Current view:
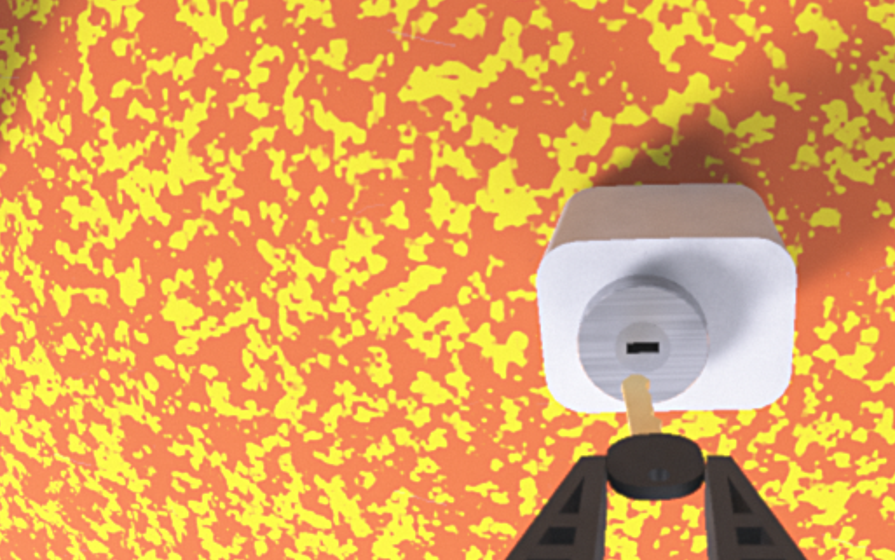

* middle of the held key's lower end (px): (635, 378)
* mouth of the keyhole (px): (642, 347)
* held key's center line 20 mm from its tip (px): (645, 423)
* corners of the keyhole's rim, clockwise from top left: (625, 342), (659, 341), (659, 353), (626, 353)
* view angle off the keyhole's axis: 25°
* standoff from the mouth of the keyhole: 6.7 mm
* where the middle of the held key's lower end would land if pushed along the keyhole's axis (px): (636, 365)
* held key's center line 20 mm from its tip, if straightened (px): (633, 423)
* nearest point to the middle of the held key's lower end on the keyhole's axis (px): (642, 360)

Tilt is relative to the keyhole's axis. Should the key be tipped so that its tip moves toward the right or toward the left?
Its tip should move toward the right.

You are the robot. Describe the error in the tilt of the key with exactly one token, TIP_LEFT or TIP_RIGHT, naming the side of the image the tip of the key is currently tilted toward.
TIP_LEFT

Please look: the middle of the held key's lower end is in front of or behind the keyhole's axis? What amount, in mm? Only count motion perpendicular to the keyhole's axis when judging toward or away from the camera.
4.6 mm behind

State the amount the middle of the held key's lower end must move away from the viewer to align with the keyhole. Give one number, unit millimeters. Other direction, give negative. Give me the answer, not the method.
-4.6

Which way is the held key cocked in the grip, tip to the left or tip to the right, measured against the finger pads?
left

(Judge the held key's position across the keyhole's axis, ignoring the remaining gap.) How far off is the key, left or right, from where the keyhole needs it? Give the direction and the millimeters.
1.2 mm left

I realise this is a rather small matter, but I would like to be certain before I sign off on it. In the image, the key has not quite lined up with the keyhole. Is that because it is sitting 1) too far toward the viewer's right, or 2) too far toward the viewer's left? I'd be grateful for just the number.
2
